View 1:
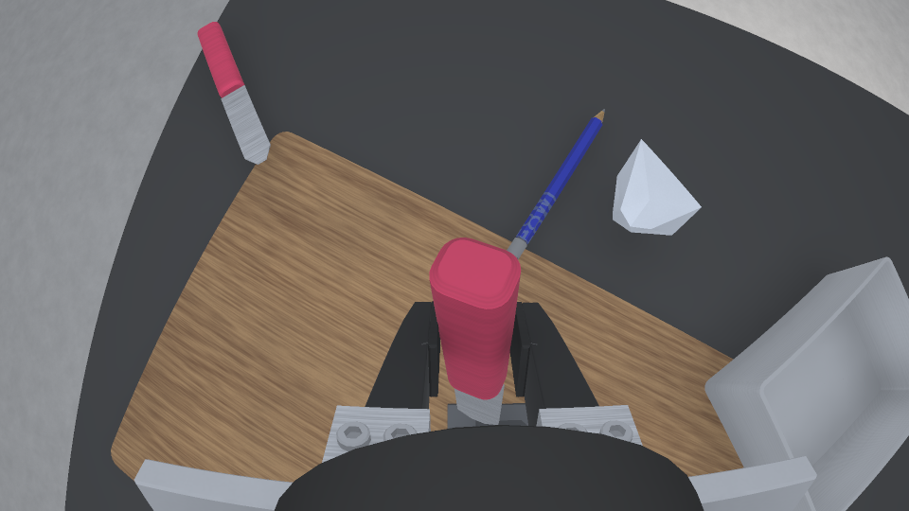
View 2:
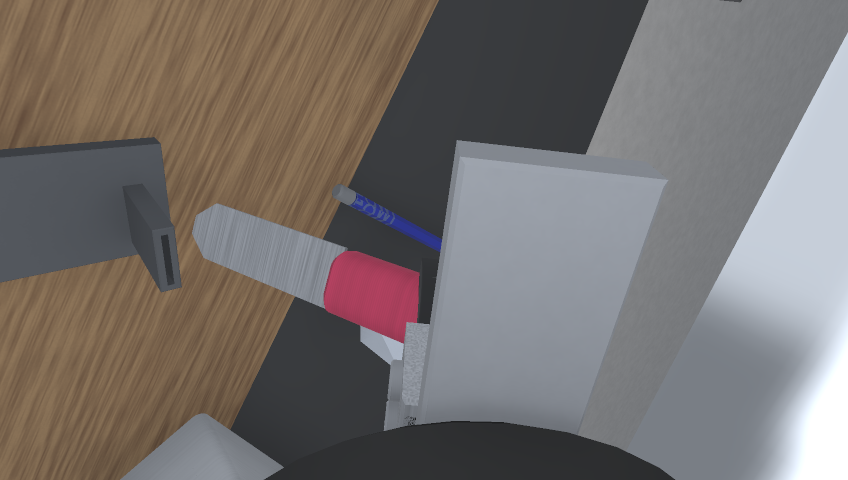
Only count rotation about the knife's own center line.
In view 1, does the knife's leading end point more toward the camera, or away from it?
away
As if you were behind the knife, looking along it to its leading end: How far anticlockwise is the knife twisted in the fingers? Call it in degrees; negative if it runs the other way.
-23.5
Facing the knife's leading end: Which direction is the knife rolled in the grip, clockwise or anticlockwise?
anticlockwise
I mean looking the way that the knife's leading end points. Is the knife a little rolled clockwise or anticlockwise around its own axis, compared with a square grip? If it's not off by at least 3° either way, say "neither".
clockwise
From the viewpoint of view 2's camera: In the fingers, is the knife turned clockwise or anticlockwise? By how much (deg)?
clockwise, 23.5°
